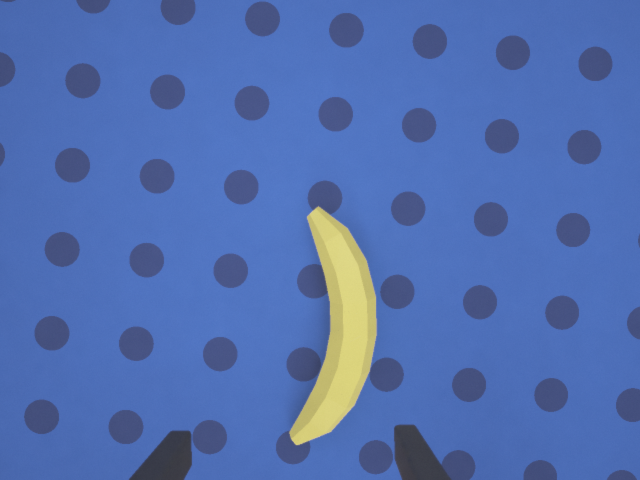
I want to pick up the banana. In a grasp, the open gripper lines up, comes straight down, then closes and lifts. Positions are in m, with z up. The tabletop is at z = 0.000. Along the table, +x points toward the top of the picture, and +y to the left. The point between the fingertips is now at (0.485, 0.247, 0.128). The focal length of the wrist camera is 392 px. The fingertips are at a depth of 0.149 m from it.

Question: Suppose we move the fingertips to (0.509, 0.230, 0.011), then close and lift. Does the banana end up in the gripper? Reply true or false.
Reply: true

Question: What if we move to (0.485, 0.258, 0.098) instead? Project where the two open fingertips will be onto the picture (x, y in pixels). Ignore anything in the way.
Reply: (188, 413) and (357, 409)

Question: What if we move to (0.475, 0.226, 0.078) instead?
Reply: (263, 415) and (415, 411)
